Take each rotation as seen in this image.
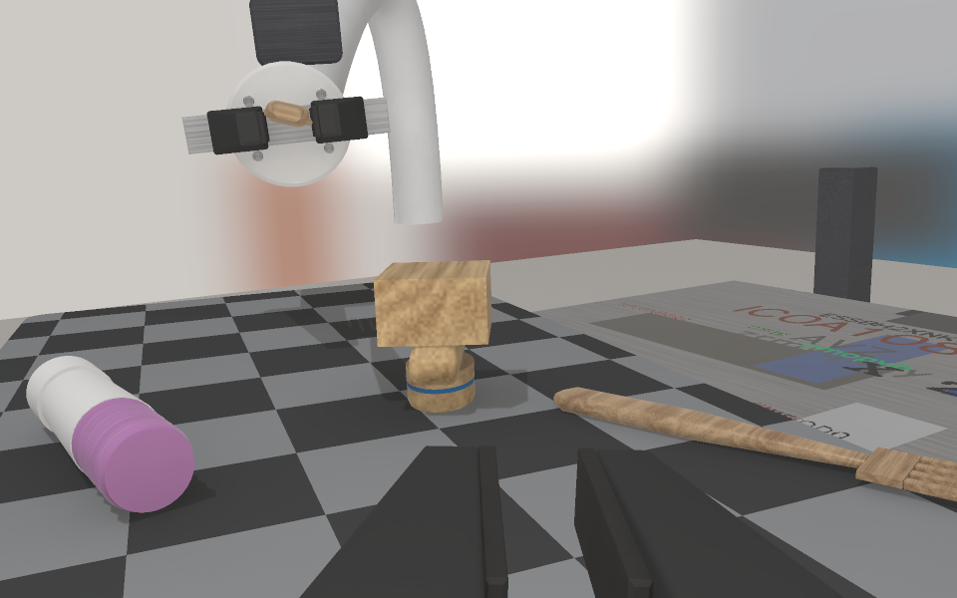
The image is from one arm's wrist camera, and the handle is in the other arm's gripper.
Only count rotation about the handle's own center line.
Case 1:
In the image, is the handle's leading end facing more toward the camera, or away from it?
Toward

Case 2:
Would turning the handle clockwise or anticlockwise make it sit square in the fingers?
Anticlockwise

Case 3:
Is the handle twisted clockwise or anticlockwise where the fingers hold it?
Clockwise
